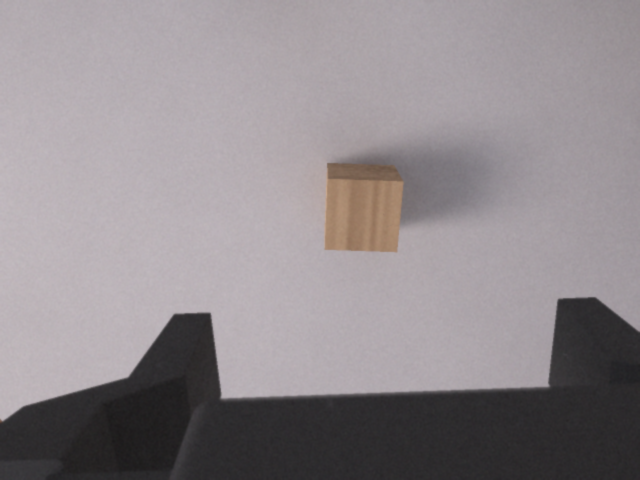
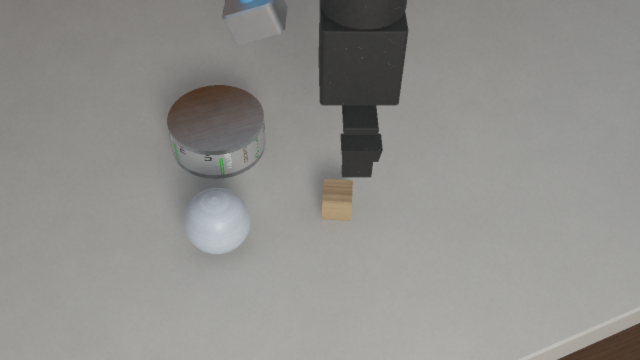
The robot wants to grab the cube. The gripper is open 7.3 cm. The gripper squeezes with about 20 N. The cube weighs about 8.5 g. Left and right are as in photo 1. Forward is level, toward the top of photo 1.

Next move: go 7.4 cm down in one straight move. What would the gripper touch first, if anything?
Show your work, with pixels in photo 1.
Path of the gripper's tip: (383, 349) to (361, 235)
Height above the table: 9.0 cm to 1.6 cm
Nothing is in the way.
Answer: Nothing
